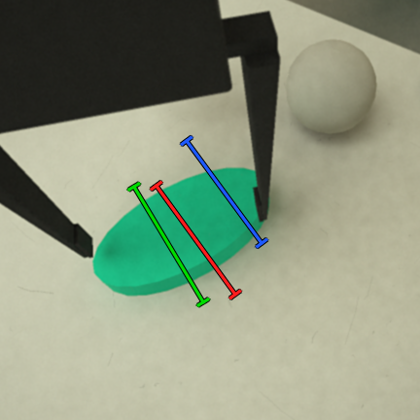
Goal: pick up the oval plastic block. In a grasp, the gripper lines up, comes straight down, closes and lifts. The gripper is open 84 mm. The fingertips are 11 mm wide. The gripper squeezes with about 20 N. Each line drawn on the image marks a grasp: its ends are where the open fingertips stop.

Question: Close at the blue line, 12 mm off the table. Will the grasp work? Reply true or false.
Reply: true
